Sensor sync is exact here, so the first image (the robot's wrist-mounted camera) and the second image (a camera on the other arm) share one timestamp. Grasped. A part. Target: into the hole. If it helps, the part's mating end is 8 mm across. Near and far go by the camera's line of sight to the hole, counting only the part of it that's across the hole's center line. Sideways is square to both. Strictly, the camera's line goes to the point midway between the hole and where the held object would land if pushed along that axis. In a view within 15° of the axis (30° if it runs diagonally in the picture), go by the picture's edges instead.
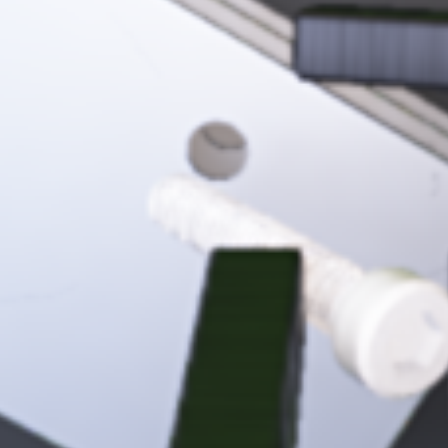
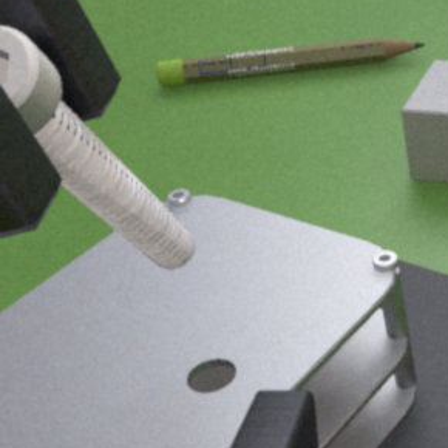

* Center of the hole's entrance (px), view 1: (217, 151)
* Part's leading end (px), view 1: (175, 201)
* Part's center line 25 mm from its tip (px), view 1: (269, 256)
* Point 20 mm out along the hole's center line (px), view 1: (202, 187)
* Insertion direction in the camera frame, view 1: [0.00, -0.27, 0.96]
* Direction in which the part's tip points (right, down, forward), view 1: [-0.54, -0.25, 0.80]
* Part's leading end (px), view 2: (173, 248)
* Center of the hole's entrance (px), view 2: (211, 375)
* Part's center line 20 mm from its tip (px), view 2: (120, 199)
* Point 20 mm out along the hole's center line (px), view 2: (180, 291)
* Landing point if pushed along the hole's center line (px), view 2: (215, 366)
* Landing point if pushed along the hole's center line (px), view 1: (199, 149)
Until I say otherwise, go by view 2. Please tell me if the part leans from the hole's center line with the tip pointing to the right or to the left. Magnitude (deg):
14 deg right
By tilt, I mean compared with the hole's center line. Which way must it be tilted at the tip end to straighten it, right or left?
left
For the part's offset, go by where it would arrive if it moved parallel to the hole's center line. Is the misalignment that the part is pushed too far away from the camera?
Yes
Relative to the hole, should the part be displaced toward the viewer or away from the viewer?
Toward the viewer
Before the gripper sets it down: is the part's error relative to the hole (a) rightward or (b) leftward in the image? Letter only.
a
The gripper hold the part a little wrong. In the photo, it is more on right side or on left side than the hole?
Right side
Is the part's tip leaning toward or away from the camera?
It's leaning away from the camera.
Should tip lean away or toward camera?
toward
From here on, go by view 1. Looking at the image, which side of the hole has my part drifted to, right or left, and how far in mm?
Left, 2 mm
